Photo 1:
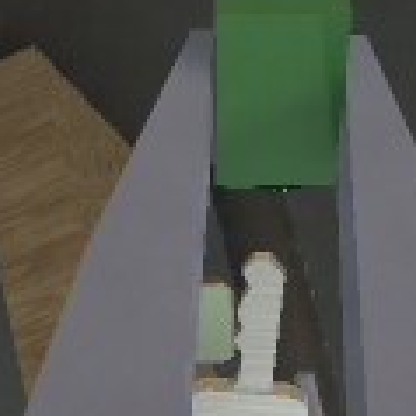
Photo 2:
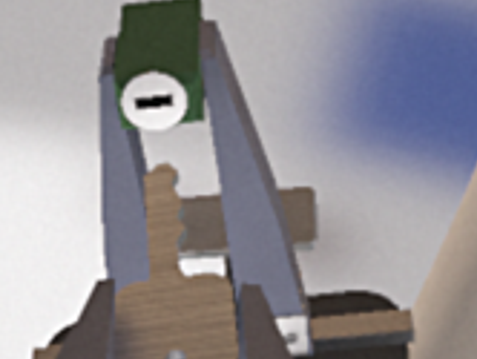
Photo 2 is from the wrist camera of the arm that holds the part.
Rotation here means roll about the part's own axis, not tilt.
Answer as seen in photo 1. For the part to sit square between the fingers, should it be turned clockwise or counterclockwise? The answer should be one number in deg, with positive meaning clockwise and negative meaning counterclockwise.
-12
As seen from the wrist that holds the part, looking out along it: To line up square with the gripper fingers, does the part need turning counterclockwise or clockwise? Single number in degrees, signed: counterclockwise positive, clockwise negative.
-12
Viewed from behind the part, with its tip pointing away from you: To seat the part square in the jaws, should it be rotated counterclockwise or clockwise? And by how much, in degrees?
clockwise, 12°
